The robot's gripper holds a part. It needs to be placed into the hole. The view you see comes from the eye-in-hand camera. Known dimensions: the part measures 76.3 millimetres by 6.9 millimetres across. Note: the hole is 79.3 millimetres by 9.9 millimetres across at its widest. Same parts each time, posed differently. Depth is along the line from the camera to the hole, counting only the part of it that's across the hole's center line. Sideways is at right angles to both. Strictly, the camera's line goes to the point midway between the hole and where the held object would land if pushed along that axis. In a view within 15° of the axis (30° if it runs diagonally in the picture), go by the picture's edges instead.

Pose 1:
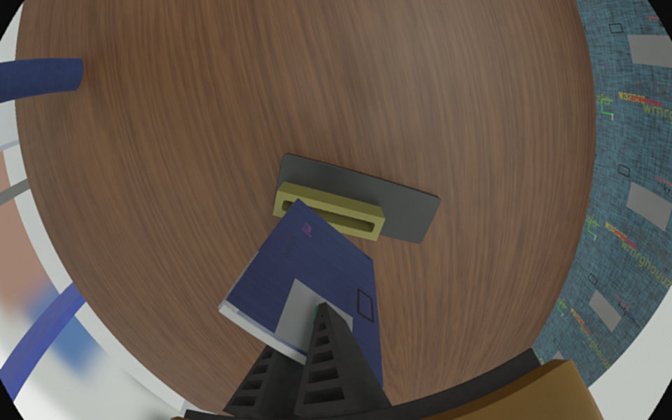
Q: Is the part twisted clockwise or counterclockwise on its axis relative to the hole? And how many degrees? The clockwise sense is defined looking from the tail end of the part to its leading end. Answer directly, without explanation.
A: clockwise, 25.6 deg
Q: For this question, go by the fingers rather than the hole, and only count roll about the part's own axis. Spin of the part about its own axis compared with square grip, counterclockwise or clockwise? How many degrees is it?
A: counterclockwise, 16.1 deg
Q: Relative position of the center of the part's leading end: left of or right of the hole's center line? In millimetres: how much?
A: right, 6 mm
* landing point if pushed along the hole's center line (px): (335, 221)

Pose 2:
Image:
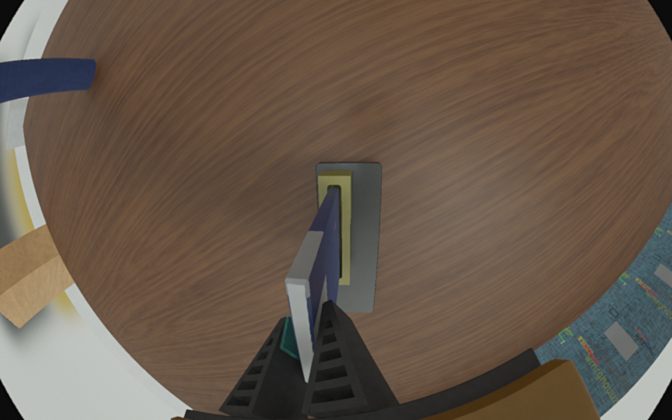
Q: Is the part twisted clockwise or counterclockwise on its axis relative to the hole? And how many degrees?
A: 0.0 deg
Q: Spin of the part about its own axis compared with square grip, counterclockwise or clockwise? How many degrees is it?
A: clockwise, 31.4 deg
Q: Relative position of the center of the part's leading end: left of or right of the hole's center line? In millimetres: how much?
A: 0 mm
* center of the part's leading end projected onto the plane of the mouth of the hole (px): (334, 236)

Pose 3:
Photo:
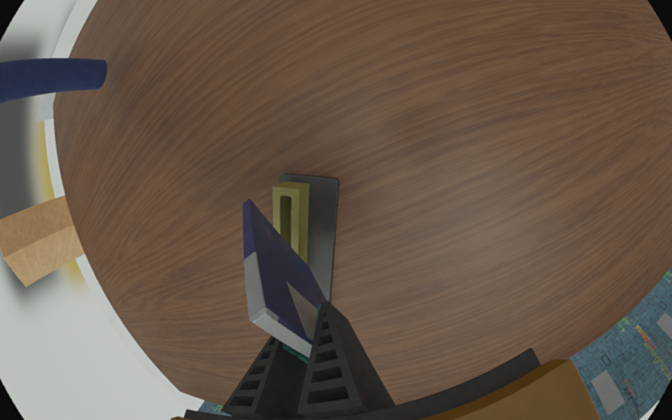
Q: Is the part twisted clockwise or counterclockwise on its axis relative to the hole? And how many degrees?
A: counterclockwise, 35.9 deg
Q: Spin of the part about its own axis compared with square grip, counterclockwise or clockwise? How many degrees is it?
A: clockwise, 3.8 deg
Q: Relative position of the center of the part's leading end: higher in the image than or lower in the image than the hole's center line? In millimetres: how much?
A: higher, 7 mm
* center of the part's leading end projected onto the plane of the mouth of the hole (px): (286, 229)

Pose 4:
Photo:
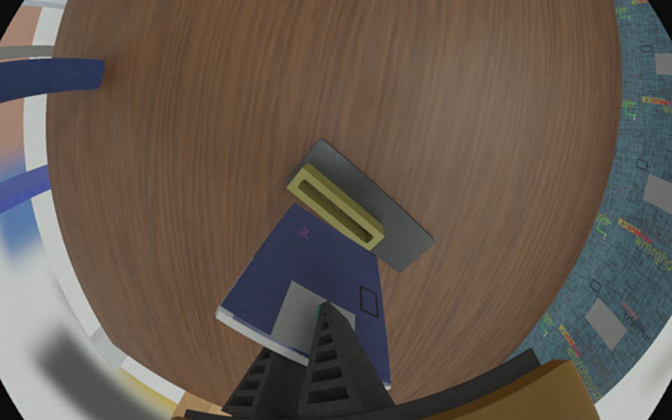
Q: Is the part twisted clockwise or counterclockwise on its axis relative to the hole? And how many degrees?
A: counterclockwise, 6.4 deg
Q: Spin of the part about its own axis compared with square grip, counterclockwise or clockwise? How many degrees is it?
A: counterclockwise, 23.6 deg
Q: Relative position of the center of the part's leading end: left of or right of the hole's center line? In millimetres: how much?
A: right, 2 mm
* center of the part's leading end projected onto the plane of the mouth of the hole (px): (337, 219)

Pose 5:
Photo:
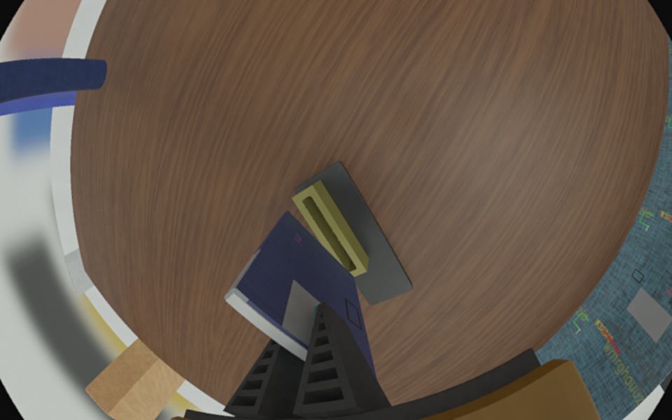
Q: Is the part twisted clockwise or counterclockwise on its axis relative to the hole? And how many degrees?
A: counterclockwise, 10.2 deg
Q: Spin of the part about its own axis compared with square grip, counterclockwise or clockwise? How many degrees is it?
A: counterclockwise, 9.8 deg
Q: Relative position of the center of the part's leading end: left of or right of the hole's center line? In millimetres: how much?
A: left, 3 mm
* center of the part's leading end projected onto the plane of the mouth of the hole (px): (327, 234)
